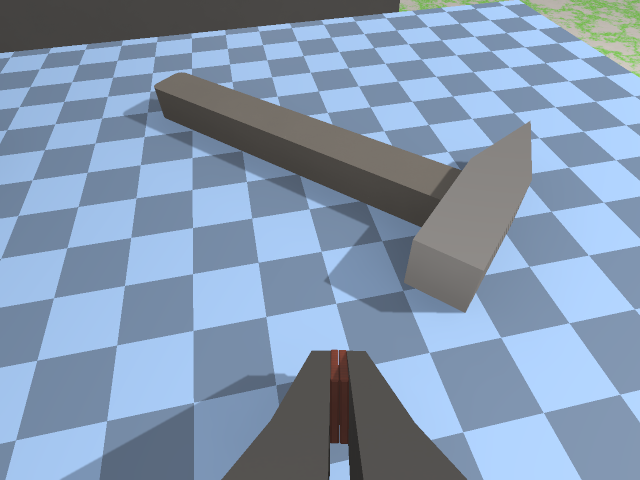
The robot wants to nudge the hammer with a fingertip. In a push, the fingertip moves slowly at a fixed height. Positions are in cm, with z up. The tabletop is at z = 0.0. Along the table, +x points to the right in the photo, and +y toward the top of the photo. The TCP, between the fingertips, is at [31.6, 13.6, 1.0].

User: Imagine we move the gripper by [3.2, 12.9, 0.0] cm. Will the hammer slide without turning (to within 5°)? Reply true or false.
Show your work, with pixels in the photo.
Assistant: The push goes from [338, 376] to [391, 140].
In the photo, it goes mostly up.
The center of mass is at [453, 203]. Projected to the push's height, it's at [452, 208].
The push's line passes left of the center of mass.
Pushing up, left of the center of mass, turns it clockwise.
Answer: false
